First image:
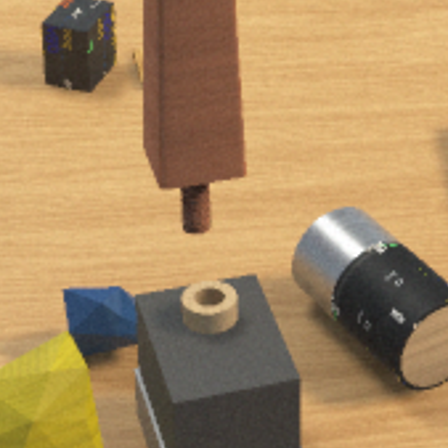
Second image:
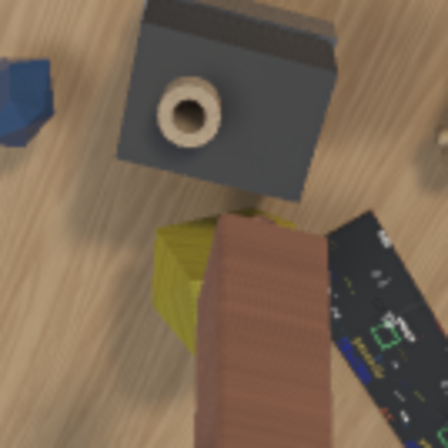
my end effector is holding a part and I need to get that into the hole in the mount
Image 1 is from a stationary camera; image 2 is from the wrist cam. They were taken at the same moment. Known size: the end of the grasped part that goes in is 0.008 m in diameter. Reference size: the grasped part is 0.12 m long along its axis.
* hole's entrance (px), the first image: [209, 297]
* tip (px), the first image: [196, 227]
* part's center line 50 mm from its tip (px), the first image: [191, 71]
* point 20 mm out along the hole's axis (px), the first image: [207, 241]
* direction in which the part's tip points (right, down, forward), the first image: [-0.07, 0.86, 0.51]
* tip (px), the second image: [260, 230]
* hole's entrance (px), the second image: [189, 116]
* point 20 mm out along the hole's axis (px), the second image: [184, 144]
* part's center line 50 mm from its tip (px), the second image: [261, 340]
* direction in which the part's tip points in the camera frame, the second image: [0.02, -0.59, 0.81]
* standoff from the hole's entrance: 0.0410 m
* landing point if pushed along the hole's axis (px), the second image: [260, 163]
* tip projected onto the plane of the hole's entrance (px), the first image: [200, 345]

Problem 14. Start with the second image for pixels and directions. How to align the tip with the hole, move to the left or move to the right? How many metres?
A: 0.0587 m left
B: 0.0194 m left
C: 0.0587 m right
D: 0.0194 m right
B

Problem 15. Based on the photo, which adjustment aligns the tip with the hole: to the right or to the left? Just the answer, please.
left

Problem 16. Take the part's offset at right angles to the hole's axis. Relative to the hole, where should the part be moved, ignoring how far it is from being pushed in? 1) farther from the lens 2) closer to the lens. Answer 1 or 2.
2

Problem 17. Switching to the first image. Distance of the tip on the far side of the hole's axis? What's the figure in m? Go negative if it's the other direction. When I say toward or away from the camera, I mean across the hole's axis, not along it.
-0.0220

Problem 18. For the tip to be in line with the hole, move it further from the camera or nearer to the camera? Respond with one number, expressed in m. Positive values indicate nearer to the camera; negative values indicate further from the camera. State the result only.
-0.0220
